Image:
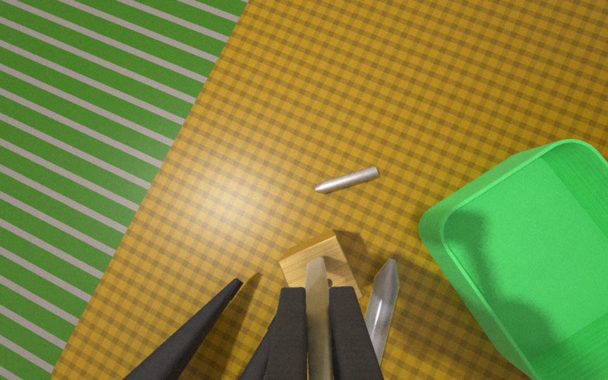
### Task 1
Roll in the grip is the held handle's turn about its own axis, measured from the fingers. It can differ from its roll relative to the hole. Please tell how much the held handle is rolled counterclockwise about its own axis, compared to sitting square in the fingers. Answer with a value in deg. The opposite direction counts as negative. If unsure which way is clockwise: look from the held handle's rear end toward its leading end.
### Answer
25.7

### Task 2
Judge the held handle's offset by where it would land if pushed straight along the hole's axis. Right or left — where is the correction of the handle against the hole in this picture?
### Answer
Right

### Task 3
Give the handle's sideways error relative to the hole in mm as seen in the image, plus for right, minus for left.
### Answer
-5.3 mm

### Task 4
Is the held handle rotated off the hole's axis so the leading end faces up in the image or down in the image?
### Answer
Up

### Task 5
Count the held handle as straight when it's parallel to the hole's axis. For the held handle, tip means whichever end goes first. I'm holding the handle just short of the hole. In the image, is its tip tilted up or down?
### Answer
Up

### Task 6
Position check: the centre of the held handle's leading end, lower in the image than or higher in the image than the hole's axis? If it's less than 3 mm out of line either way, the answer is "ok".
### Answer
Higher

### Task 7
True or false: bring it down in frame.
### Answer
True

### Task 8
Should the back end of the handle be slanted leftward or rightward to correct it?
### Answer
It should be slanted leftward.

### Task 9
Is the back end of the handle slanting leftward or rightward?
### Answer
It slants rightward.
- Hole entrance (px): (323, 285)
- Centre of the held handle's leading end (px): (315, 260)
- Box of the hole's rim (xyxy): [314, 278, 332, 292]
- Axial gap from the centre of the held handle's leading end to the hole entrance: 0.0025 m
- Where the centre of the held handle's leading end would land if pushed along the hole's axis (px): (315, 260)
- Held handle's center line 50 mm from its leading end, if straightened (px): (313, 284)
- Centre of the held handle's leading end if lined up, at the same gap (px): (323, 286)
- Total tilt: 5.8°
